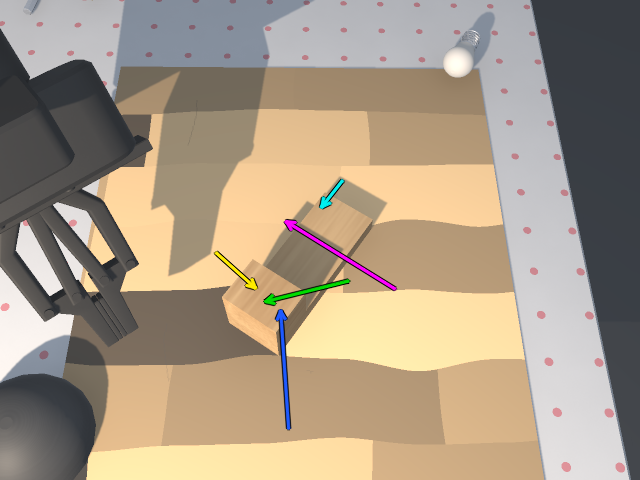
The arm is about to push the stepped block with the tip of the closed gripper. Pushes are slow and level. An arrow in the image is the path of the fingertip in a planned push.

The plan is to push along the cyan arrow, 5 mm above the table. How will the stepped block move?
It slides along with almost no turn.
